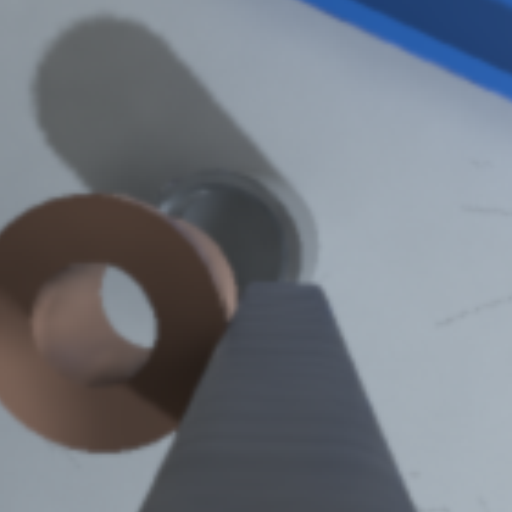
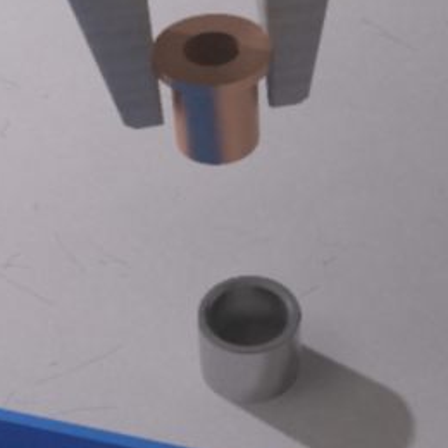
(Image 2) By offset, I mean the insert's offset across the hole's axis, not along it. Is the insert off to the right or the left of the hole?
It's off to the left.
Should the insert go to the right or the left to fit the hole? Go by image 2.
It should go to the right.
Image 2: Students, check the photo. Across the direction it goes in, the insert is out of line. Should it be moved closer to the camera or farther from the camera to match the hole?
Farther
